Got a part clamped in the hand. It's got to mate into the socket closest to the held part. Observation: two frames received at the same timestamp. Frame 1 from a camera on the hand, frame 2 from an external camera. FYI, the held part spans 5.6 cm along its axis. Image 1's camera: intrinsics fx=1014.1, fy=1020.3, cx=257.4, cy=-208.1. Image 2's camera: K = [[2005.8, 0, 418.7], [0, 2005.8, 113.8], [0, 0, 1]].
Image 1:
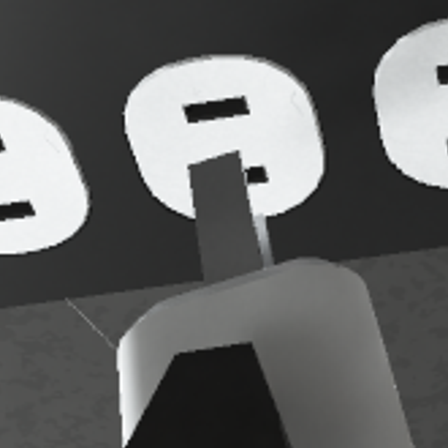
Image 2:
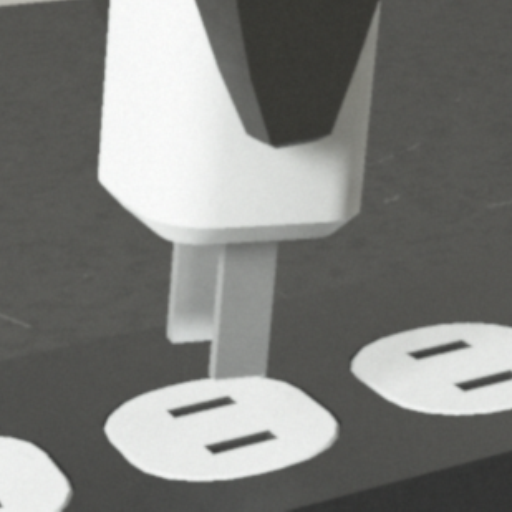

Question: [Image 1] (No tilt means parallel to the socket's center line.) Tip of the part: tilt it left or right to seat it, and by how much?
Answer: Right by 9°
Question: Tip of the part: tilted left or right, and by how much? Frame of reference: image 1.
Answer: Left by 9°
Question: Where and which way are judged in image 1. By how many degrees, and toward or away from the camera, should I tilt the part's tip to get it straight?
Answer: 2 degrees, away from the camera.
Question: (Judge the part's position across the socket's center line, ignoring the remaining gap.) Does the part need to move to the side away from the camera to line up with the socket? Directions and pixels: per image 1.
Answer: Yes
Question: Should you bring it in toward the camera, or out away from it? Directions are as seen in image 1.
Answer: Out away from it
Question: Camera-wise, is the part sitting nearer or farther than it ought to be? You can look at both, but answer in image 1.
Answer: nearer
